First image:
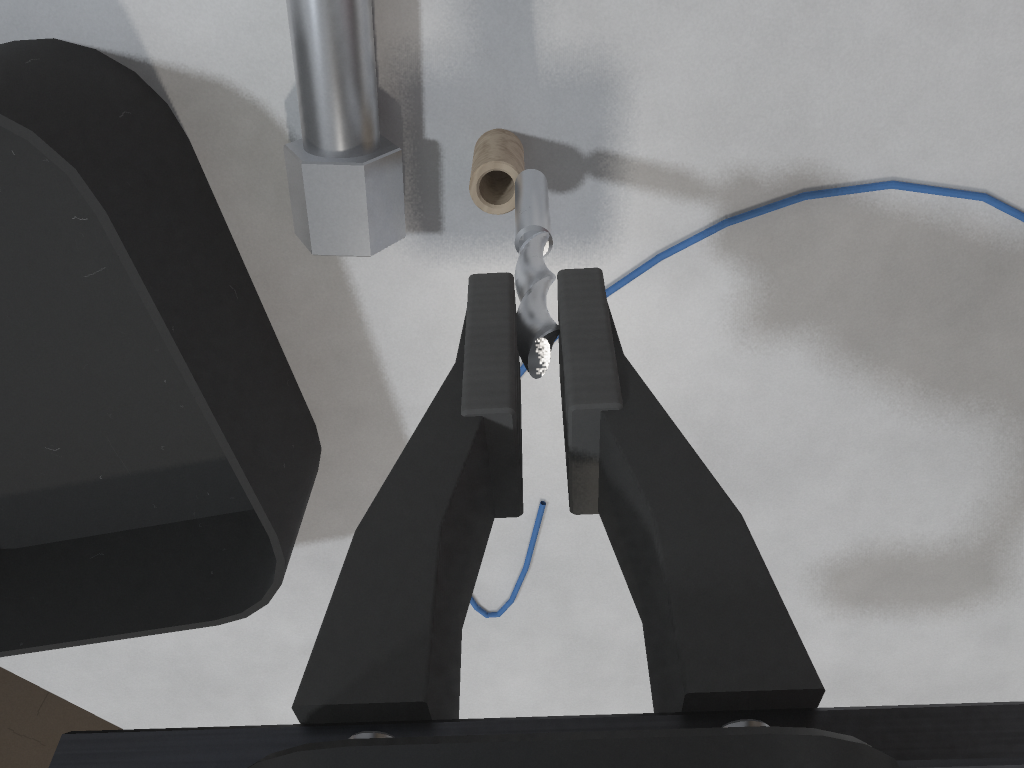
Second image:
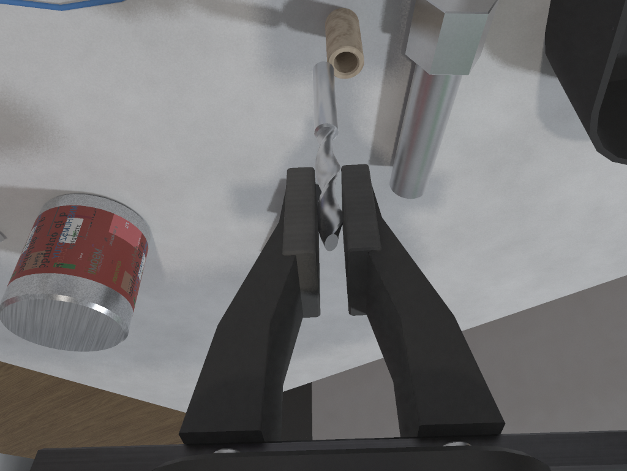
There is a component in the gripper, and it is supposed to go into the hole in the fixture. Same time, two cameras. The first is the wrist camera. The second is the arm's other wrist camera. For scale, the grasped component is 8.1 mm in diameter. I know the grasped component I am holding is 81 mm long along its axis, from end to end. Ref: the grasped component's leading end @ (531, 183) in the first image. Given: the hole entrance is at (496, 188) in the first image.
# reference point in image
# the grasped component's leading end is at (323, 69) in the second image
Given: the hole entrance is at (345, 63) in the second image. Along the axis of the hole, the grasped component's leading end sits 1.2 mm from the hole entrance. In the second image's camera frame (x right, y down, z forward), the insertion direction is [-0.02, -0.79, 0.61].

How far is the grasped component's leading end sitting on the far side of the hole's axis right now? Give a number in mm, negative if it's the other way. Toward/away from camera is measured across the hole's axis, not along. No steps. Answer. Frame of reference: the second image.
1
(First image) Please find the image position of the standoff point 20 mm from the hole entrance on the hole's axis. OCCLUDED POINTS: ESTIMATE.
(495, 219)
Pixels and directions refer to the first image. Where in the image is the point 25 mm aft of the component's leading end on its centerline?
(532, 222)
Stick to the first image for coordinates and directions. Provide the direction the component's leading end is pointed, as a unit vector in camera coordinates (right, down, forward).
[0.00, -0.56, 0.83]
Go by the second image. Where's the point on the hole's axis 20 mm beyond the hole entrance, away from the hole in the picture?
(348, 96)
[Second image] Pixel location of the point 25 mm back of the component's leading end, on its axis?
(325, 111)
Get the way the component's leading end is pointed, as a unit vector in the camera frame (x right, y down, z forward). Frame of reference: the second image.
[-0.02, -0.79, 0.61]
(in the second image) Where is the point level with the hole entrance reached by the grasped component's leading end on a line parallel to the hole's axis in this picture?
(323, 67)
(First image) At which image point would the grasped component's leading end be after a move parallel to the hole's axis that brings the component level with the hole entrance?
(530, 182)
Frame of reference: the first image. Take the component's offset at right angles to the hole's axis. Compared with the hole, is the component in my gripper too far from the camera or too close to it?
It's too close to the camera.
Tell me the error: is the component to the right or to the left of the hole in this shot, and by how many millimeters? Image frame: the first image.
To the right, 8 millimeters
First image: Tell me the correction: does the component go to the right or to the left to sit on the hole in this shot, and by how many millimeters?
To the left, 8 millimeters
